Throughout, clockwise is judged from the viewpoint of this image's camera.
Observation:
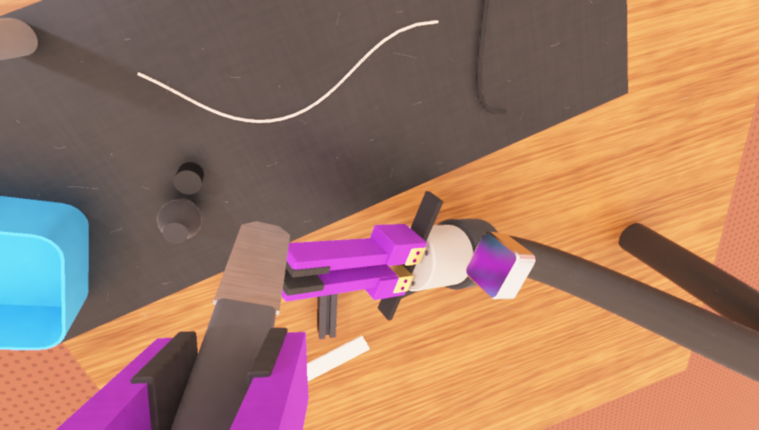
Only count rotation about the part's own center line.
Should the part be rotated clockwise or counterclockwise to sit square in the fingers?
counterclockwise
